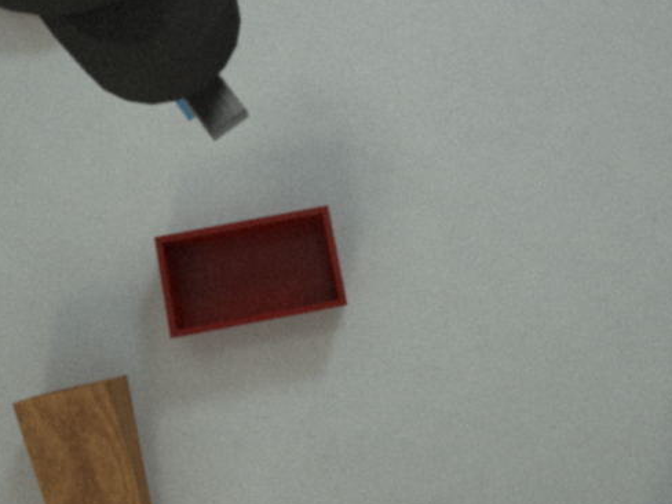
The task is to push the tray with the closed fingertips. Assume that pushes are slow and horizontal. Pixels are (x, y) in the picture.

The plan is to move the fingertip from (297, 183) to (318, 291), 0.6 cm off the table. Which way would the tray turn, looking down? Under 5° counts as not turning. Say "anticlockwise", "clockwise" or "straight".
clockwise

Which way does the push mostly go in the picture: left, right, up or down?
down
